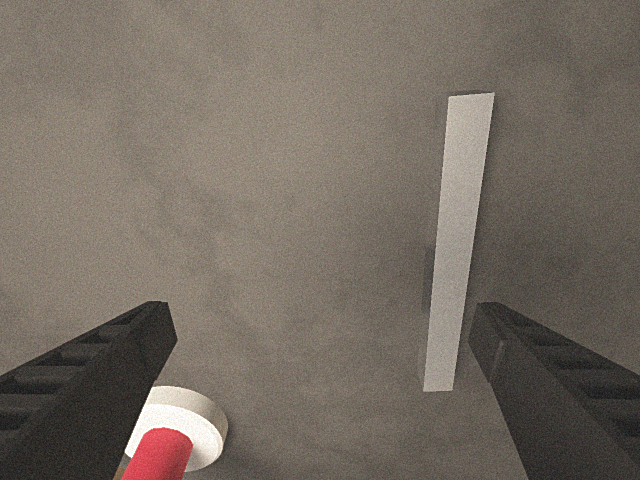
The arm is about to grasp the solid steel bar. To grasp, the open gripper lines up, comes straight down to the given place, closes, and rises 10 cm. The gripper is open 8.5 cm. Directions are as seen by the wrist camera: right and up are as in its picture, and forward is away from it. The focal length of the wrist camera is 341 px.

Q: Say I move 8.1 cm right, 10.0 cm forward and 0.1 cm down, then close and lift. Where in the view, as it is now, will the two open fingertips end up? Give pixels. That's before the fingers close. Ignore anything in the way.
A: (386, 281) and (534, 281)

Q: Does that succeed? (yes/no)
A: no

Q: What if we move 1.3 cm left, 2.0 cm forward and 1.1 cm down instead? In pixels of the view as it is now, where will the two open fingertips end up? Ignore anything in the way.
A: (160, 337) and (406, 339)

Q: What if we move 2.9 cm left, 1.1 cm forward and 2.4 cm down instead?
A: (98, 389) and (365, 392)

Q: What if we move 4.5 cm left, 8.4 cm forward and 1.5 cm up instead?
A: (156, 254) and (315, 254)
